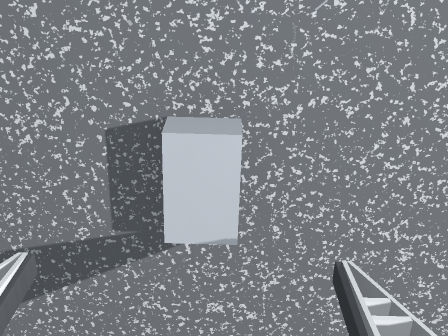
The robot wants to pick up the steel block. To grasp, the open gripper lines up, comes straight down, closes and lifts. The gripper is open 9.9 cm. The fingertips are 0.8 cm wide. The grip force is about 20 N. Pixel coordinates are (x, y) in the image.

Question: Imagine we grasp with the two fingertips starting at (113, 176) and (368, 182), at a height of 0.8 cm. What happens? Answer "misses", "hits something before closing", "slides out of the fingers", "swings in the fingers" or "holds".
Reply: holds
